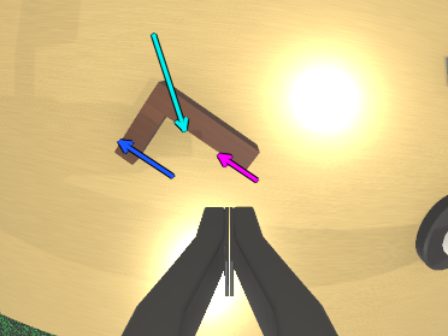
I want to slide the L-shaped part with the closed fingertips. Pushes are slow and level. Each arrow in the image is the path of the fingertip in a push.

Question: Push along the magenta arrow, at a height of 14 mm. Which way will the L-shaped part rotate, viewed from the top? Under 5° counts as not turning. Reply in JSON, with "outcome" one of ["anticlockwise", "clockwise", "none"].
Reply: {"outcome": "none"}
